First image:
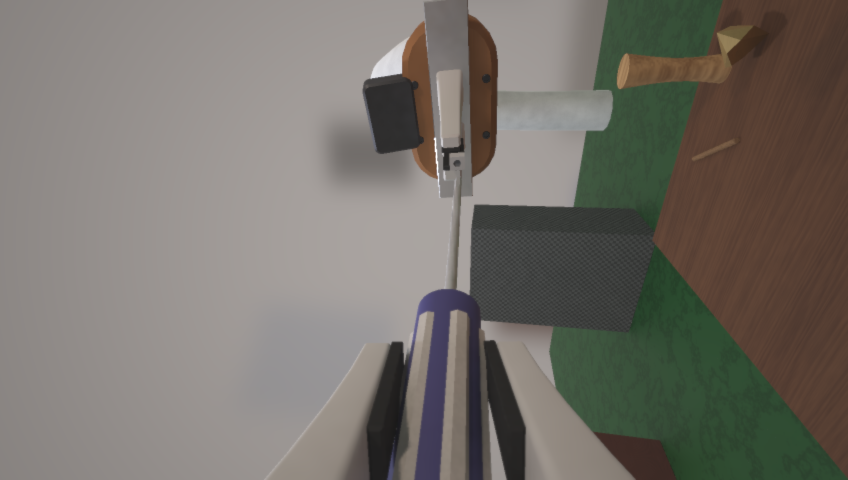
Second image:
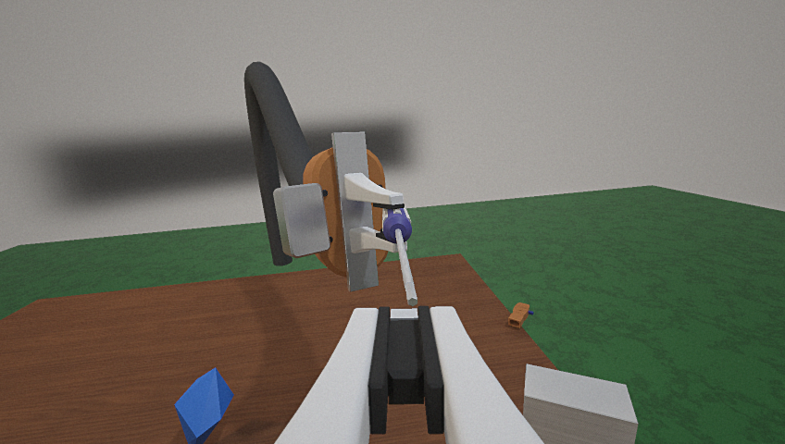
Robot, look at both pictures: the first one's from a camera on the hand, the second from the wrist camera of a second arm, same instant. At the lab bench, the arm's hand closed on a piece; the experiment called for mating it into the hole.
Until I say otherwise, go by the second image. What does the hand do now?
Tilt the piece's tail end 3° to the right and 3° further from the camera, pivoting on its tip. Roll it 3° anticlockwise, as seen from its tail end. Move the piece 2.4 mm to the left. Then slide it straight in.
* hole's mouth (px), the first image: [457, 163]
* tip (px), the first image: [458, 180]
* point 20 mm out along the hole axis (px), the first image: [458, 184]
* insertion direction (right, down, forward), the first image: [0.06, -0.58, 0.81]
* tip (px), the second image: [412, 302]
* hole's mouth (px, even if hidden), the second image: [404, 321]
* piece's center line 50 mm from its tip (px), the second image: [401, 247]
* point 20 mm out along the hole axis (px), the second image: [403, 289]
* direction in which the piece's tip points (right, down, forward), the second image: [0.04, 0.23, -0.97]
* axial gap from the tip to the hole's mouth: 11.3 mm
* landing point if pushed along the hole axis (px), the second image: [414, 322]
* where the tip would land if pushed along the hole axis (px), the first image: [457, 168]

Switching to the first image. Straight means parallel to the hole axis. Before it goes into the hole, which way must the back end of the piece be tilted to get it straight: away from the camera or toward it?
The back end must be tilted 3° away from the camera.

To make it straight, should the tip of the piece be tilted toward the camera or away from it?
The tip should be tilted 3° toward the camera.

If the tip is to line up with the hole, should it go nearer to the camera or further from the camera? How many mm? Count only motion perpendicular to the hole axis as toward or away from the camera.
nearer, 2.4 mm
